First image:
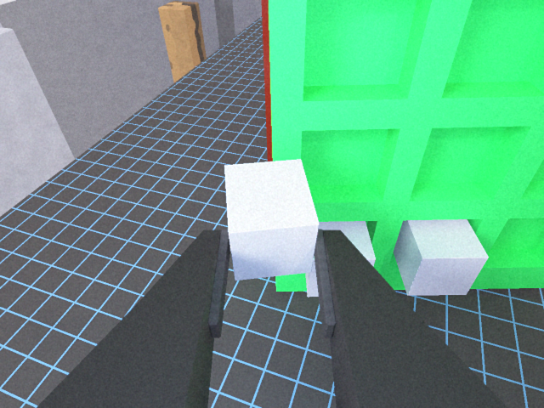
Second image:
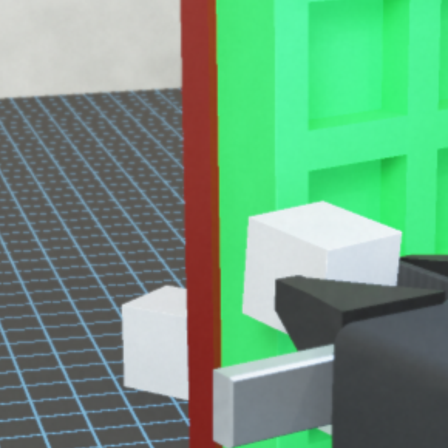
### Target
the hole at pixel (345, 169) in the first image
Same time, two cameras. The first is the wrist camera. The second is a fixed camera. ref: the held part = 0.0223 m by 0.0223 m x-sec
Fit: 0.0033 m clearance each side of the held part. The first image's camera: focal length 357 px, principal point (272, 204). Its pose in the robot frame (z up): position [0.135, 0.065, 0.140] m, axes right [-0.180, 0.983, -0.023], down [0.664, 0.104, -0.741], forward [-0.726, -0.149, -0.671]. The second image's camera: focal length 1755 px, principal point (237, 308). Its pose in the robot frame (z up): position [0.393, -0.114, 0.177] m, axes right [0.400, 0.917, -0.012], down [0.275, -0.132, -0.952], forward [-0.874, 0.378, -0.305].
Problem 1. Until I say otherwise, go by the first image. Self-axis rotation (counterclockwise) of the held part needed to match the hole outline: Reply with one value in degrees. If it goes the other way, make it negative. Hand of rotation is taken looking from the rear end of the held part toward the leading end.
1

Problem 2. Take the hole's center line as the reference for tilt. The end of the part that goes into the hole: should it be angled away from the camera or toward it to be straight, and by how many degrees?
Away from the camera, 6°

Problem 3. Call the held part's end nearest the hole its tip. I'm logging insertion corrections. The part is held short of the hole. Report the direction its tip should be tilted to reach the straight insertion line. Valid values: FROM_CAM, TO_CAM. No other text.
FROM_CAM

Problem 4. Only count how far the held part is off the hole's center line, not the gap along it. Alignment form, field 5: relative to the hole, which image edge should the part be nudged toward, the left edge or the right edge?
Right edge

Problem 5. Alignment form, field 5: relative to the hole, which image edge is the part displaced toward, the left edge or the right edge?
Left edge

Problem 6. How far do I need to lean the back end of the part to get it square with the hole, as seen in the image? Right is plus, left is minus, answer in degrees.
-6°

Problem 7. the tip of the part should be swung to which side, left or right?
right
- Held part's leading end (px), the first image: (263, 189)
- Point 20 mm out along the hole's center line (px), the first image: (356, 212)
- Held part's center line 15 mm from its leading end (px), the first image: (269, 226)
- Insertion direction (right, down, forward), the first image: [0.00, -0.67, 0.74]
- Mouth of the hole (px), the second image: (357, 222)
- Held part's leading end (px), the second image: (282, 256)
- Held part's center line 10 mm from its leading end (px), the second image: (313, 269)
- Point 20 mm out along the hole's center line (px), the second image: (412, 241)
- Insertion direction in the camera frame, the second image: [-0.56, -0.25, 0.79]
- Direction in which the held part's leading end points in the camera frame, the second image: [-0.66, -0.31, 0.69]
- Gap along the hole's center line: 6.6 mm
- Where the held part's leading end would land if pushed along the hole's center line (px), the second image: (265, 249)
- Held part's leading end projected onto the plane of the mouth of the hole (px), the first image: (263, 176)

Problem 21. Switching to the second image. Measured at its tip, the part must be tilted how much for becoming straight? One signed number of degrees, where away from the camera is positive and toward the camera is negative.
+9°
